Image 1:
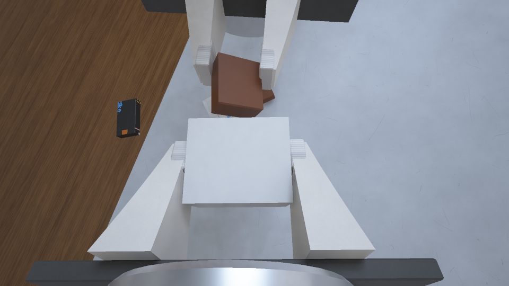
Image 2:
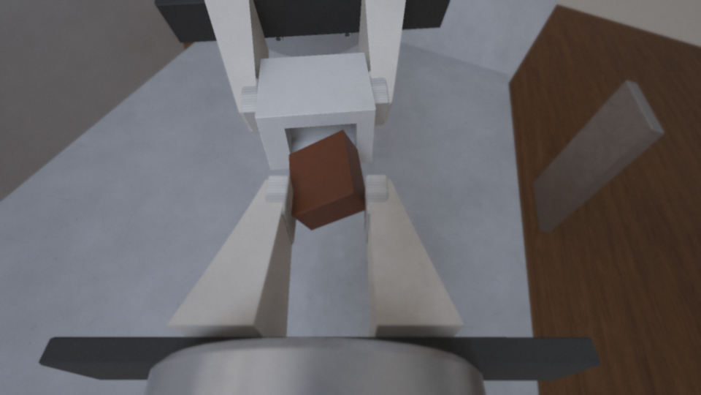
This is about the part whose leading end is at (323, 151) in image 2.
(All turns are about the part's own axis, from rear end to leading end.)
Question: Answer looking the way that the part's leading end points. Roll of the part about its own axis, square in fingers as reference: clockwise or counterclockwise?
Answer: counterclockwise
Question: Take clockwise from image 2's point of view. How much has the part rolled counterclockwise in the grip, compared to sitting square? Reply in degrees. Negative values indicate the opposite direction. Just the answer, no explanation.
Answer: 26
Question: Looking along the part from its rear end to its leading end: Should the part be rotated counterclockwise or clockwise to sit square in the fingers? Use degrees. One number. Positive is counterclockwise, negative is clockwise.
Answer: -26
